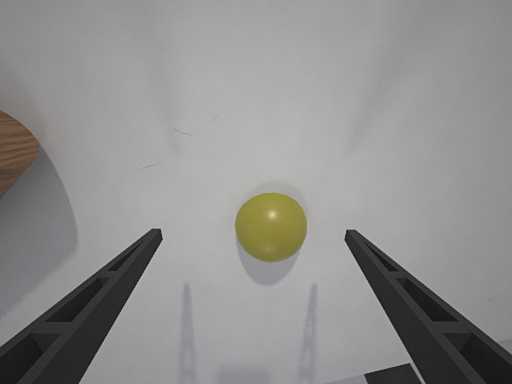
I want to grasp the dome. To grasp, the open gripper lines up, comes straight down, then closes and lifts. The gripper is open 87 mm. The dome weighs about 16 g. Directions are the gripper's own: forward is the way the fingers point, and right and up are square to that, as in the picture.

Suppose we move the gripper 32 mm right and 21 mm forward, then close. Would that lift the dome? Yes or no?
No

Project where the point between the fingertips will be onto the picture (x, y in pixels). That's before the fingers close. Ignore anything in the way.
(310, 212)

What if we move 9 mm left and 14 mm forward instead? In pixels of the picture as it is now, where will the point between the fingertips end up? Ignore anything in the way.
(236, 219)
